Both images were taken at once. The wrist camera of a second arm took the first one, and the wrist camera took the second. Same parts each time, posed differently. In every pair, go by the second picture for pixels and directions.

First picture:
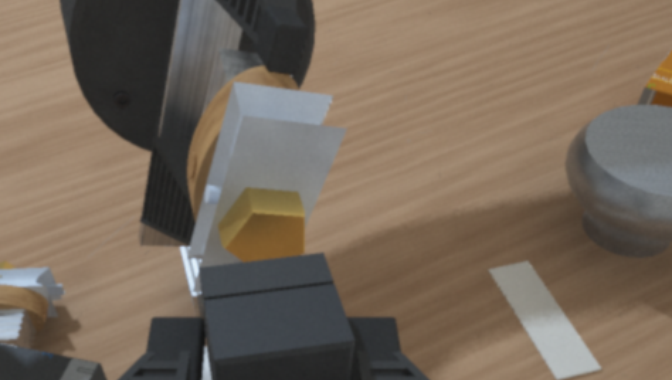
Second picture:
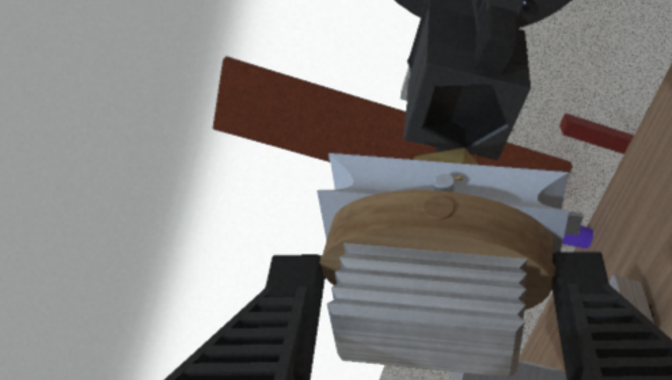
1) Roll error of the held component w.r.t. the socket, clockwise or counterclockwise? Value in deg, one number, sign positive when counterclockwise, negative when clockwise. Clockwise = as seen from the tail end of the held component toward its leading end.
15
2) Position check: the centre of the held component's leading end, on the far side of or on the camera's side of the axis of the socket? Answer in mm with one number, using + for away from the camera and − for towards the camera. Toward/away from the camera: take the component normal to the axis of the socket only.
3.7
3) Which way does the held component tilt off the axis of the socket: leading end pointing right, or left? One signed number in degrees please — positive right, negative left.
6
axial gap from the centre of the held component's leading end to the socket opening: 16.8 mm

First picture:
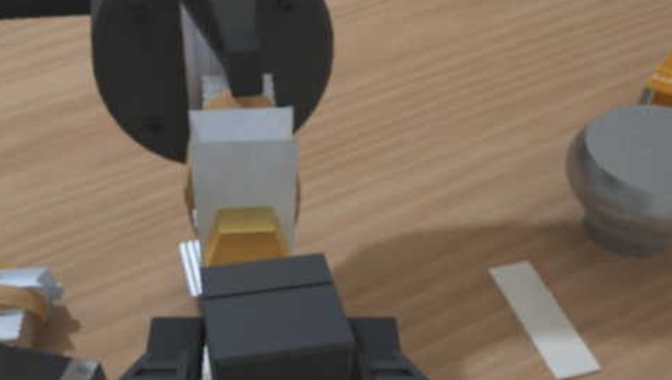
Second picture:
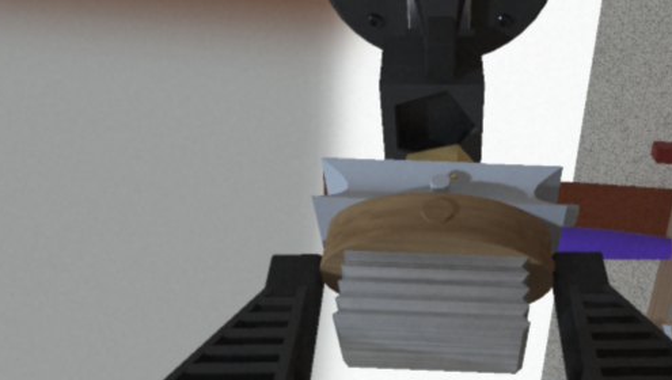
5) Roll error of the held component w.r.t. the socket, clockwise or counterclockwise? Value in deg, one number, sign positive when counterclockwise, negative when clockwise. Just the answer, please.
0
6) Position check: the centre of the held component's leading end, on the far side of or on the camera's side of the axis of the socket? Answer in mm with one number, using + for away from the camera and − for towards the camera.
-0.1
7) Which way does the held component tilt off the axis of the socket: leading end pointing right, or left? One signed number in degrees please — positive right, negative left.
4
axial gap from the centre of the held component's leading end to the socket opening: 17.6 mm
